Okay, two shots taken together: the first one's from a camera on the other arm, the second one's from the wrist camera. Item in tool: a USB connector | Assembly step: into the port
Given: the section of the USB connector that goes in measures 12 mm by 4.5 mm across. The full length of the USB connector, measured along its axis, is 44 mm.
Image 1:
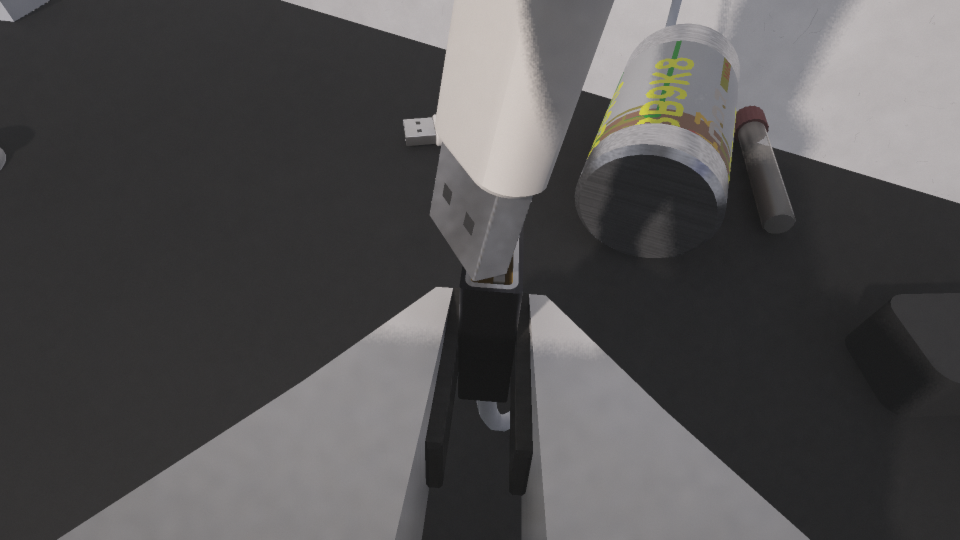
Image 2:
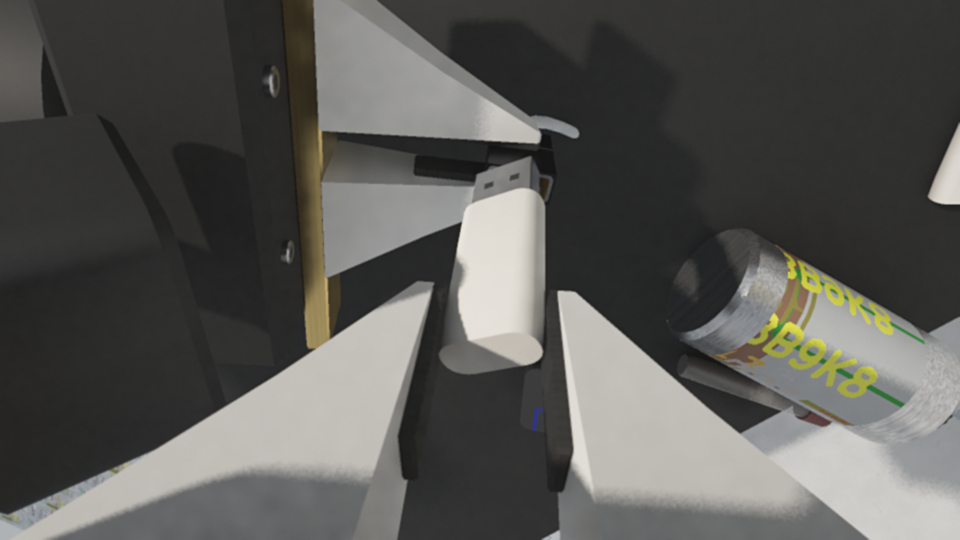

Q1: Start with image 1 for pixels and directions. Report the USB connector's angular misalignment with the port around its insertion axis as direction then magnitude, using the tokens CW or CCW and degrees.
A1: CCW 33

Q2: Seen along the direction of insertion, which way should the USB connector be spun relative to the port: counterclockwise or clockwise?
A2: It should be spun clockwise.

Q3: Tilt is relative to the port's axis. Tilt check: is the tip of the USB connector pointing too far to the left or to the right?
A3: left

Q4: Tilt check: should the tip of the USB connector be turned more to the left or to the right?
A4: right

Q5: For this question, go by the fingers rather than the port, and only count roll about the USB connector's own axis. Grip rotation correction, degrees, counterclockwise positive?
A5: -26°

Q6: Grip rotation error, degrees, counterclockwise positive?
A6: +26°

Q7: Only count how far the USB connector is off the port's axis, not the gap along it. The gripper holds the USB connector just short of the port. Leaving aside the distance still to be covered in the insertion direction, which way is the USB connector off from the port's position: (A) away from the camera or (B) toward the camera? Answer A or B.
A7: B

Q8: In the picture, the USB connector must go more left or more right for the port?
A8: More right

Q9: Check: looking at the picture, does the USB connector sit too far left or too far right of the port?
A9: Too far left

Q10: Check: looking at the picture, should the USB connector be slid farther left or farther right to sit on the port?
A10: Farther right
